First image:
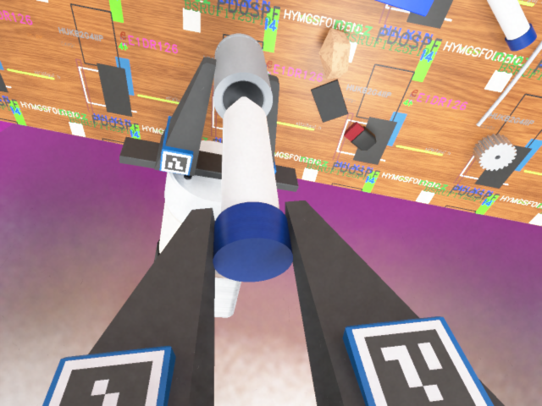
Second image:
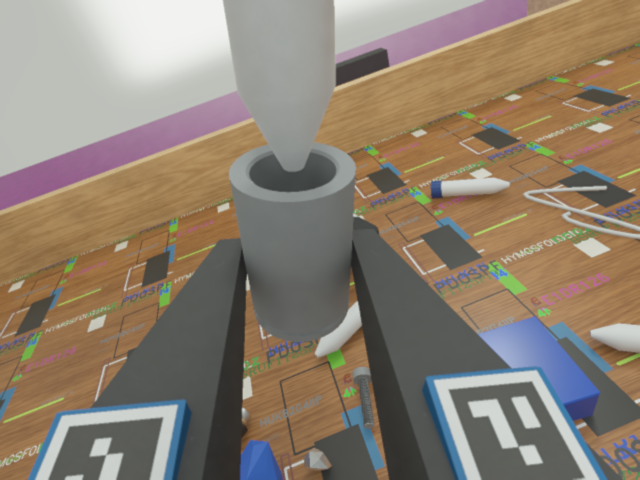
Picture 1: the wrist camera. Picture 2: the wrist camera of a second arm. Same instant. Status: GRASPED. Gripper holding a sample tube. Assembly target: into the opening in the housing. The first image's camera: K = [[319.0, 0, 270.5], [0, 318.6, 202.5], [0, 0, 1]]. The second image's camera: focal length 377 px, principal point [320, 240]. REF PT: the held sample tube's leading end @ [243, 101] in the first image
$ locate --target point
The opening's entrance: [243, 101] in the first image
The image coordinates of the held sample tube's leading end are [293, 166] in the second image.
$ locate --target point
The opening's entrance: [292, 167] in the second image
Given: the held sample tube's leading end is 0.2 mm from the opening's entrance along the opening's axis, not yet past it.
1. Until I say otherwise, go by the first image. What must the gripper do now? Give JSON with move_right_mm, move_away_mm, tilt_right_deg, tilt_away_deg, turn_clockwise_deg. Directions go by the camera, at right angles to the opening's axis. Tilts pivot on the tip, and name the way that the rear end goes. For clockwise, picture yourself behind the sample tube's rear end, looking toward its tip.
{"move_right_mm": -0.2, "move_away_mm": 0.0, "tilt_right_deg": 1, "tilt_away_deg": 1, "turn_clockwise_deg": 0}
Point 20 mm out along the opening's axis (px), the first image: [245, 126]
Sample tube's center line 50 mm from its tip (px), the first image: [248, 173]
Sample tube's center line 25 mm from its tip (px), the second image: [282, 38]
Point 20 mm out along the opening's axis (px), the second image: [286, 70]
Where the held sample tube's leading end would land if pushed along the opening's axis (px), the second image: [293, 167]
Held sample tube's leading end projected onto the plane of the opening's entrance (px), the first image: [243, 101]

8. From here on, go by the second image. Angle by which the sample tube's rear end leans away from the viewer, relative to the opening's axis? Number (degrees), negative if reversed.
+0.5
